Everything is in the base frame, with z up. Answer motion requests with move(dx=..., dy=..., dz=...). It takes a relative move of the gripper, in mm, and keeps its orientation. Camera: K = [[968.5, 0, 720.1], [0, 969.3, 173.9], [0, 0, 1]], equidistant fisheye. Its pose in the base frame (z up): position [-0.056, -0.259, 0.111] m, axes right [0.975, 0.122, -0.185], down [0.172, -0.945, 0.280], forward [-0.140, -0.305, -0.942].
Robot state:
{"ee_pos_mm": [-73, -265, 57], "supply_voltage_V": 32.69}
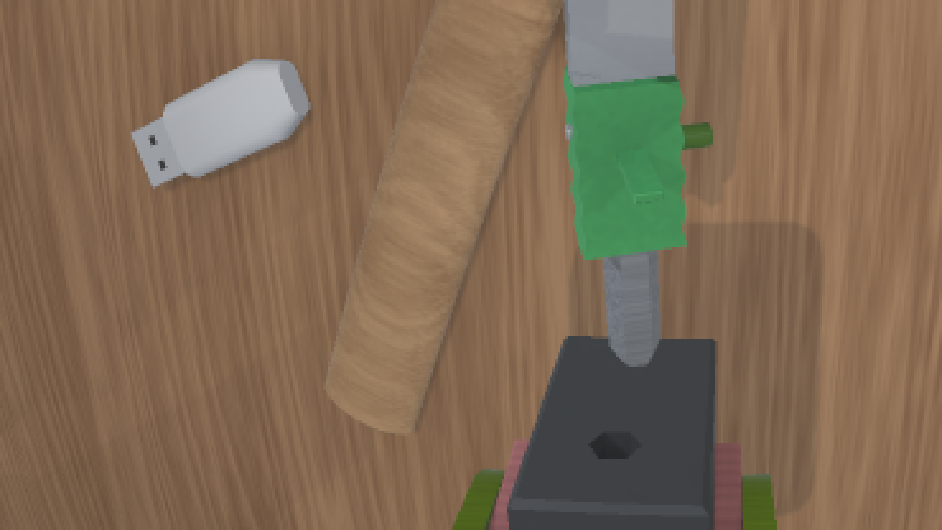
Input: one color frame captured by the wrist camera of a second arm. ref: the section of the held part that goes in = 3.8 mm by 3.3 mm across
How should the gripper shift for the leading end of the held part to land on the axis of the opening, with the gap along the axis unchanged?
move(dx=-3, dy=0, dz=-2)
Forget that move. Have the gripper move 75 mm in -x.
move(dx=-75, dy=0, dz=0)
